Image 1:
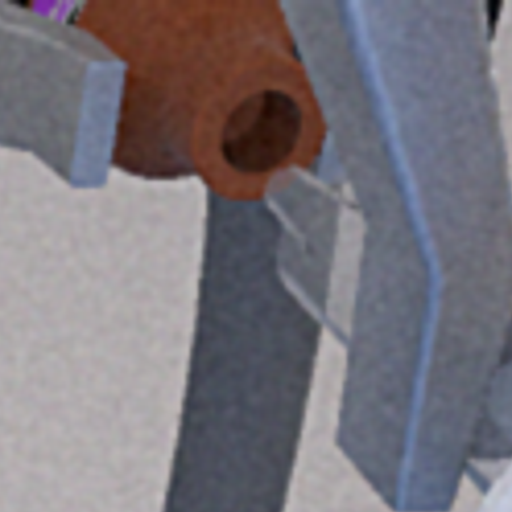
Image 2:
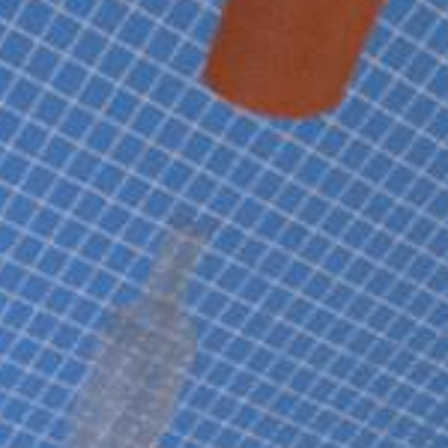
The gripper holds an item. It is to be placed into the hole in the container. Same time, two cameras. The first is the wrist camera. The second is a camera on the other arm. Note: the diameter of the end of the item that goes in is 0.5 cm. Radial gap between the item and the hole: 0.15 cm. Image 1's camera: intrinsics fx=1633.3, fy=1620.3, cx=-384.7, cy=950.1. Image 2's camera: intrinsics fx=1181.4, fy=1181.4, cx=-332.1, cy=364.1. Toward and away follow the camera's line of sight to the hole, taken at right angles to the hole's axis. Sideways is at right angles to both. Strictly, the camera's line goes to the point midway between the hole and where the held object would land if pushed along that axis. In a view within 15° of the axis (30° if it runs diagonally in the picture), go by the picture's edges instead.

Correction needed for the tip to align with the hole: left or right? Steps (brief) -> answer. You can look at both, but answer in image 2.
Tip at (189, 225), hole at (269, 86)
Gap along the axis ≈ 18.1 mm
Pushed straight in, it lands at (241, 82)
Its miss has a component of 28.3 px left
Scale that way ≈ 10.5 px/mm
Offset = 28.3 / 10.5 = 2.7 mm
Final answer: right
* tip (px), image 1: (287, 189)
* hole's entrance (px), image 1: (261, 132)
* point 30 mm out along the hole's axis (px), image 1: (361, 217)
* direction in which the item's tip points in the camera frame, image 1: [0.01, -0.64, 0.77]
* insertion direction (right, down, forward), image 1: [0.01, -0.64, 0.77]
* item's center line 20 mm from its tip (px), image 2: (141, 356)
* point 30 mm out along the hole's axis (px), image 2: (183, 310)
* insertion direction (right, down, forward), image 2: [0.00, -0.73, -0.68]
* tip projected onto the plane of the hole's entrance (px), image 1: (233, 140)
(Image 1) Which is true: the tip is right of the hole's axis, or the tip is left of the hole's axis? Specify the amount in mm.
2.7 mm left
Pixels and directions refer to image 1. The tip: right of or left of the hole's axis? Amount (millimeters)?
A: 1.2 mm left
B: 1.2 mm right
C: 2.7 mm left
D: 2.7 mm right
C
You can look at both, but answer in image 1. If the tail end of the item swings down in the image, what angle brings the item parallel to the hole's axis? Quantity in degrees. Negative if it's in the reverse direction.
0
